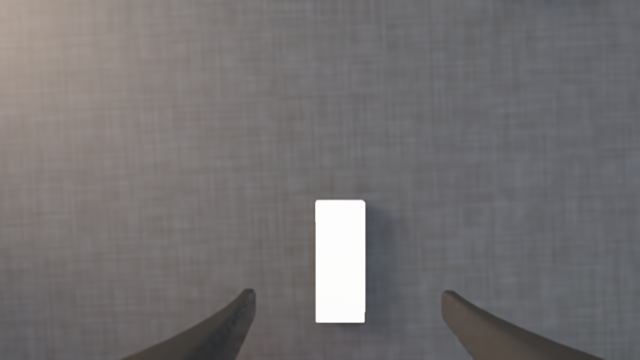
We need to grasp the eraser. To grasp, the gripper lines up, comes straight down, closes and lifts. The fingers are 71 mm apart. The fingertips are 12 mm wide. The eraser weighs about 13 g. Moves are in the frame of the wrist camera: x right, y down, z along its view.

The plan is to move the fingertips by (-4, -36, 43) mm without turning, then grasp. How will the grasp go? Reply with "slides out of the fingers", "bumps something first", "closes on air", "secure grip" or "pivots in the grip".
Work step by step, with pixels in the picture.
Open fingertips: (261, 203) and (407, 204)
Their height above the table: 5 mm
Way in: clear.
The fingers overlap it by 7 mm from their tips.
Width at the pads: 22 mm
Once gripped, the pads press on it head-on.
Weight: about 13 g
Center of mass: (339, 259), 26 mm horizontally from the middle of where it's gripped
The pads can hold that.
Answer: secure grip

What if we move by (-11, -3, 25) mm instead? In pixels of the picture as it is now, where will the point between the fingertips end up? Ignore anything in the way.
(320, 280)

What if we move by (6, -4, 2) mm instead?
(364, 291)
